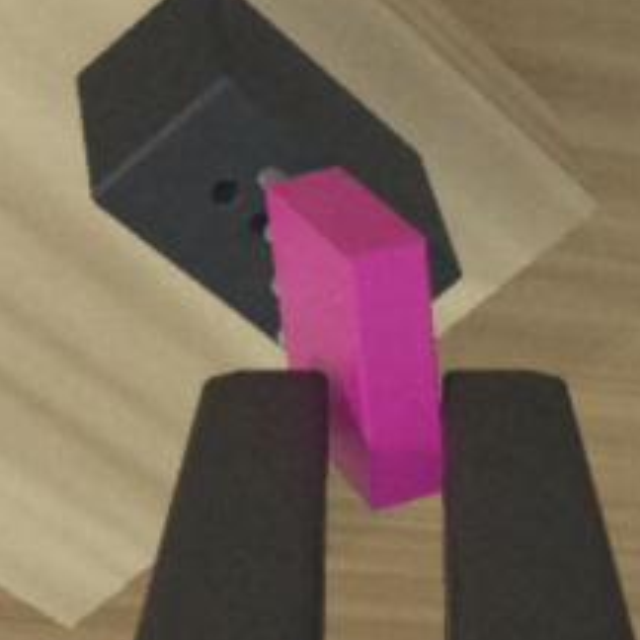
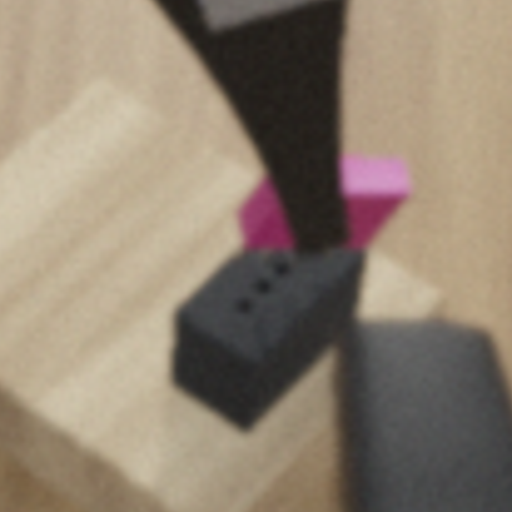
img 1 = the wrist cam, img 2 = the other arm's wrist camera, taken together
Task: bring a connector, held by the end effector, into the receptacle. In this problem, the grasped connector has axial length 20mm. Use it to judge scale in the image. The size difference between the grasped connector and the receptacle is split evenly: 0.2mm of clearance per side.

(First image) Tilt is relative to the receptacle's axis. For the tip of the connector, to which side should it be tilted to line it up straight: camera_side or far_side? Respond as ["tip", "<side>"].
["tip", "camera_side"]
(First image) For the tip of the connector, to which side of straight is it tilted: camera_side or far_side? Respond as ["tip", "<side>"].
["tip", "far_side"]
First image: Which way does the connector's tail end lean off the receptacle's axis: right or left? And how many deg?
right, 14°
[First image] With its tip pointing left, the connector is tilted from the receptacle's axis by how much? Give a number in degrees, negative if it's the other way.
14
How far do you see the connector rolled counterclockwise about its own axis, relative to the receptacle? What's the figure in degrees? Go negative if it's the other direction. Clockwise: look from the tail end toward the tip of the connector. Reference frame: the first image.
-40
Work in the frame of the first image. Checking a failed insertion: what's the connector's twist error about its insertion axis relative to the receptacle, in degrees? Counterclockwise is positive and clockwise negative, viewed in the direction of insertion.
-40°
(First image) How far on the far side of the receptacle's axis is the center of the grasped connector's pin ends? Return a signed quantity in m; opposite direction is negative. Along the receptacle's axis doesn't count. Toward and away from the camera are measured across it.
-0.001
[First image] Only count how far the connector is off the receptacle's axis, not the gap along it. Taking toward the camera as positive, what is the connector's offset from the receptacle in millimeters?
1 mm
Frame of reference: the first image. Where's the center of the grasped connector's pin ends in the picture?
(278, 257)
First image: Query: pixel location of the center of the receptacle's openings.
(283, 240)
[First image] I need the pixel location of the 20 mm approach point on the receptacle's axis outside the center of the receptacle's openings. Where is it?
(336, 452)
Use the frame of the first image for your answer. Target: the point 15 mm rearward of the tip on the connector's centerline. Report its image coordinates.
(367, 346)
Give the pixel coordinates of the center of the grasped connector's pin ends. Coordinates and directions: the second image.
(279, 258)
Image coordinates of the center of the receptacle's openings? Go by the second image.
(272, 277)
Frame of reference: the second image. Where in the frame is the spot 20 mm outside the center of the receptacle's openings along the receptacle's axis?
(285, 165)
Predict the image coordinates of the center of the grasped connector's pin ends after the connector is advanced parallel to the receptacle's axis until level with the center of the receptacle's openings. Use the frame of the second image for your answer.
(277, 272)
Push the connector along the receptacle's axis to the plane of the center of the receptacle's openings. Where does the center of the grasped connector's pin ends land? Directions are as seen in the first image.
(272, 232)
